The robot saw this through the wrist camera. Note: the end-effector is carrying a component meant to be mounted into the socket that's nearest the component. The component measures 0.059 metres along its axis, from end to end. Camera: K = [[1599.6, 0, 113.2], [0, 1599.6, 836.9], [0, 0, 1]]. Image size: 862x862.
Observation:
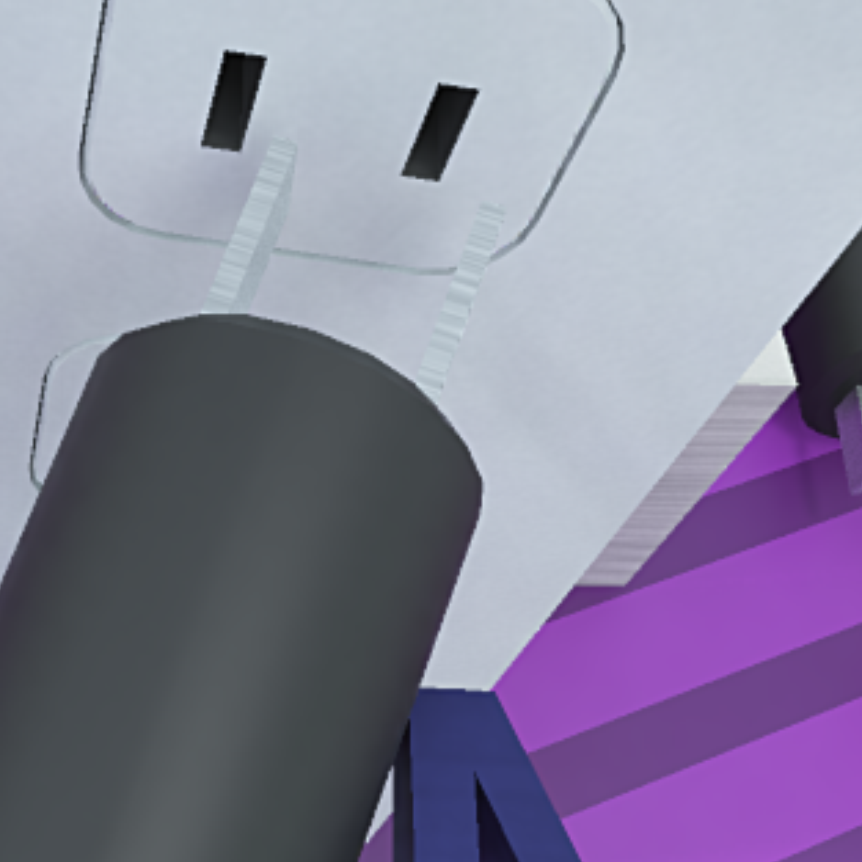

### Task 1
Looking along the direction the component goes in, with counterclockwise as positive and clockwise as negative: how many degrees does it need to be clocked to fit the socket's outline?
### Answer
-7.7°

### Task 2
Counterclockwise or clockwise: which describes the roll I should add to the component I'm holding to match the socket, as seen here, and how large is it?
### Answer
Clockwise, 7.7°.

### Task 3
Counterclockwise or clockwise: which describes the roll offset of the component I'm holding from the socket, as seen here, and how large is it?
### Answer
Counterclockwise, 7.7°.

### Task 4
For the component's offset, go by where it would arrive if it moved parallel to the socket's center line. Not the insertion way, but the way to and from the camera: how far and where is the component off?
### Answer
2 mm too far from the camera

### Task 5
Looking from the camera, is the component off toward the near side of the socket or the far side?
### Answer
Far side

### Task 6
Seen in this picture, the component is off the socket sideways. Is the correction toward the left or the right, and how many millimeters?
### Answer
Toward the left, 3 mm

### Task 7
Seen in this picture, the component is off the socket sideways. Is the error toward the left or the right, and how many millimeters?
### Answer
Toward the right, 3 mm

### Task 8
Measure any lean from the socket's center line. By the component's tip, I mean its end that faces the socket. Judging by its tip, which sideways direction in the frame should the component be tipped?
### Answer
Left

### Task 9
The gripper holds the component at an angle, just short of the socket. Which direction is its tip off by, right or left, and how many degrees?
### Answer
Right, 18.8 degrees

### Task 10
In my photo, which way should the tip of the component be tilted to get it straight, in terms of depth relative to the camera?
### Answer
Away from the camera

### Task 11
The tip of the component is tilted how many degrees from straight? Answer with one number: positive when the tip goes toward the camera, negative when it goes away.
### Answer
+4.1°

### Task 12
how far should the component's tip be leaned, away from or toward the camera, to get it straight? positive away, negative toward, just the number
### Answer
+4.1°
